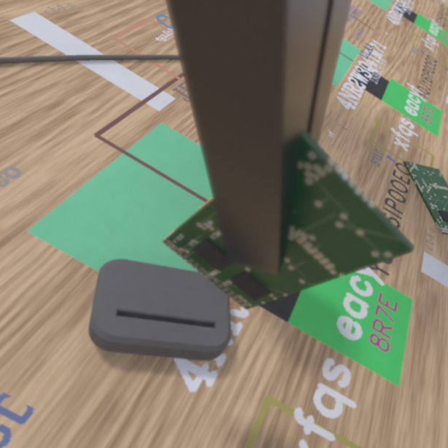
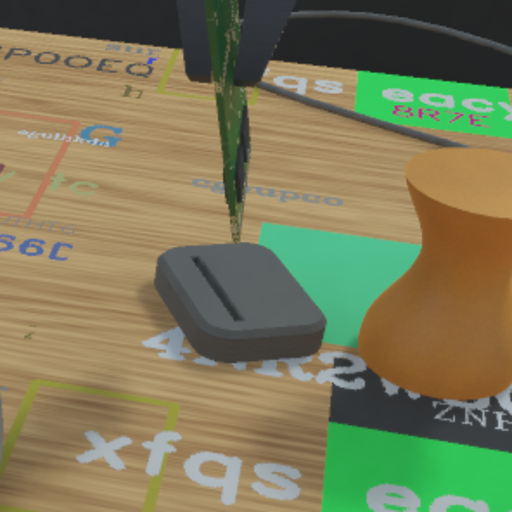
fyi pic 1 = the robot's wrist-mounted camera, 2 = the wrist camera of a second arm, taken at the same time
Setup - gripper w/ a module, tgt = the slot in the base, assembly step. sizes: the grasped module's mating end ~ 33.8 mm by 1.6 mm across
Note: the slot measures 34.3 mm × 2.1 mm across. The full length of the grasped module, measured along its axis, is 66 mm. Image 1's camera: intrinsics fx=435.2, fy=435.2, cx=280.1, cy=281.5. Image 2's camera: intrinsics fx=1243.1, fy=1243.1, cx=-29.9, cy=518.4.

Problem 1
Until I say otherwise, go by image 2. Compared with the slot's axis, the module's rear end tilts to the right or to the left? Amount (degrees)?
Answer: Left, 12°

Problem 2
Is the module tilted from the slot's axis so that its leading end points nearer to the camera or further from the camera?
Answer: Further

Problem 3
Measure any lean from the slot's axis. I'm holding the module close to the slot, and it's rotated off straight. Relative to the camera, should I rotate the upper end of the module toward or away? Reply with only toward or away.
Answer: away

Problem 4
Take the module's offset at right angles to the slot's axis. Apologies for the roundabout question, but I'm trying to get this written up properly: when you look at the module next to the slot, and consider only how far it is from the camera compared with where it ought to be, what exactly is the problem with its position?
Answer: It's too close to the camera

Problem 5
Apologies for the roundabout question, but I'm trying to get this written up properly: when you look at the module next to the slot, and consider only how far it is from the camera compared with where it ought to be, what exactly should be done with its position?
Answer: Move it farther from the camera

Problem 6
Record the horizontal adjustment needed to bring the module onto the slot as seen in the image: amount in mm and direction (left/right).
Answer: 2.5 mm left

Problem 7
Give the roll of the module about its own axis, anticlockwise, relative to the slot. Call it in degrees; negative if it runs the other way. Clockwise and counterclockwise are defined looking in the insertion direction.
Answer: -25

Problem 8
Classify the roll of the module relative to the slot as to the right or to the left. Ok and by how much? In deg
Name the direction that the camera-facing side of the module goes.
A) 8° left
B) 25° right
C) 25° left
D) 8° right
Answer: C
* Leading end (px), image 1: (206, 275)
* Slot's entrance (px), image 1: (168, 319)
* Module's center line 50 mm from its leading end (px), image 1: (307, 220)
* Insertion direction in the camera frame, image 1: [-0.40, 0.56, 0.72]
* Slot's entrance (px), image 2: (216, 287)
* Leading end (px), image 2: (242, 196)
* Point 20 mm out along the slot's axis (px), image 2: (228, 216)
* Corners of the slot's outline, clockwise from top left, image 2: (191, 256), (198, 256), (243, 319), (235, 320)
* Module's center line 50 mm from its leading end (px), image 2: (223, 15)
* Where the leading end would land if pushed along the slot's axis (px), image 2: (224, 297)
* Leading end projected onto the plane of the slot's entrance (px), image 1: (184, 320)

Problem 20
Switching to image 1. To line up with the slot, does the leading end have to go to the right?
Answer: No
